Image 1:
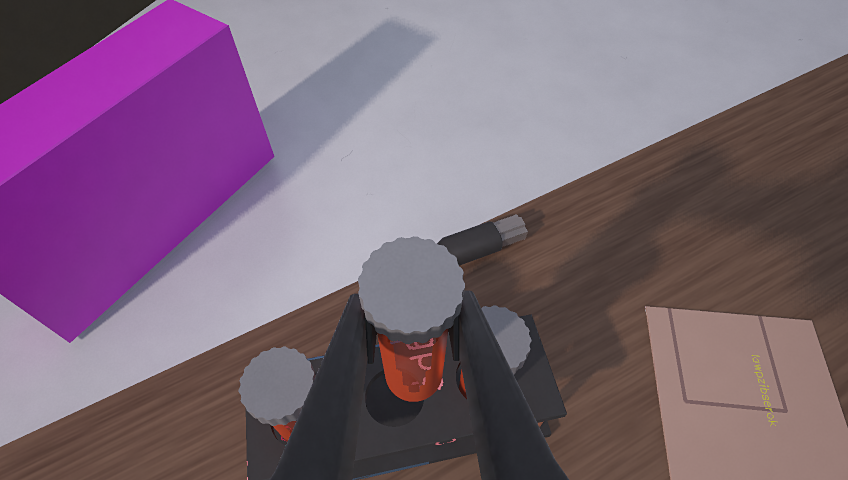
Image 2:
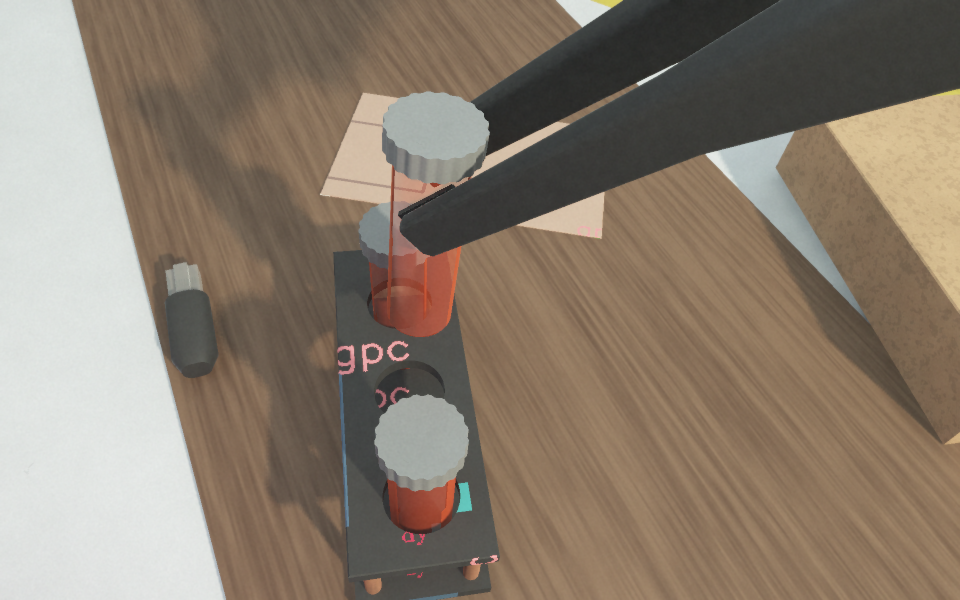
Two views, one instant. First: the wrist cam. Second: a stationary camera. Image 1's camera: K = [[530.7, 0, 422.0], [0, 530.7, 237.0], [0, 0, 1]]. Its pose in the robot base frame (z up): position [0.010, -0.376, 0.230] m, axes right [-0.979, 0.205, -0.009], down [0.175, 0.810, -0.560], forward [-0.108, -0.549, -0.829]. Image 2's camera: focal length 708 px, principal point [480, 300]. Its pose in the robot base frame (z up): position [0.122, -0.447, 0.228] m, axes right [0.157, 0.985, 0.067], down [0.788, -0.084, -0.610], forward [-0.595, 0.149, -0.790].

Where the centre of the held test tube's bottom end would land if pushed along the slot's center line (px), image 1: [415, 402]
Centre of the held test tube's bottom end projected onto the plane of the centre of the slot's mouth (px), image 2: [419, 369]
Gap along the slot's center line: 30.4 mm
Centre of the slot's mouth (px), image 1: [394, 396]
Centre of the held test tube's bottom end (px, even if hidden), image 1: [413, 373]
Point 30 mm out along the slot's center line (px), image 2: [408, 335]
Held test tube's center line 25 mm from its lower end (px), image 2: [424, 254]
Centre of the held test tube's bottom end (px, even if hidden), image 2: [418, 312]
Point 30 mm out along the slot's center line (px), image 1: [389, 367]
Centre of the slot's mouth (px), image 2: [409, 390]
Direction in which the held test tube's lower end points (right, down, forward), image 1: [-0.01, 0.51, 0.86]
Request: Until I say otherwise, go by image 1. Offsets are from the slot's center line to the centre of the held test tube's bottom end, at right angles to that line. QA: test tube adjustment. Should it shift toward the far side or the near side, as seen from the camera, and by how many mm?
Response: Far side, 3.2 mm
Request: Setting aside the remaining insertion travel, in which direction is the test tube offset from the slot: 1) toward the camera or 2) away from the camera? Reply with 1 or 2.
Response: 1
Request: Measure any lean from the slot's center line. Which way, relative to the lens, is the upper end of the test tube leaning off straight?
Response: Toward the lens
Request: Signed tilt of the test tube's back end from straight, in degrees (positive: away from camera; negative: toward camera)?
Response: -3°
